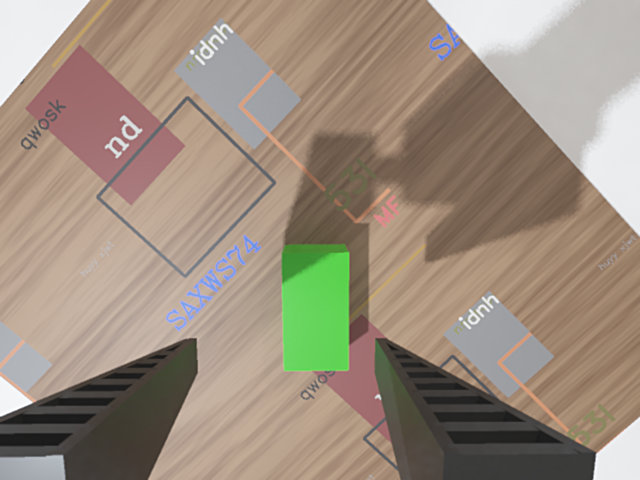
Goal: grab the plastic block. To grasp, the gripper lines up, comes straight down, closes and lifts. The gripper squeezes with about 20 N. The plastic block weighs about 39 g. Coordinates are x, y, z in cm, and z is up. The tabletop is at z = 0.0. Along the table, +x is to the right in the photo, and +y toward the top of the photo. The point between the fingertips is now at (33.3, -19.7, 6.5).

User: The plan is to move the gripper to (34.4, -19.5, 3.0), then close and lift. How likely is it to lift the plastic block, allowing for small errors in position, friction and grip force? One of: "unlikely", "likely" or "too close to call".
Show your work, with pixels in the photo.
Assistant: Open fingertips: (244, 318) and (388, 318)
Their height above the table: 3.0 cm
Way in: clear.
Between the pads: nothing. They close 0.5 cm short of it.
Answer: unlikely
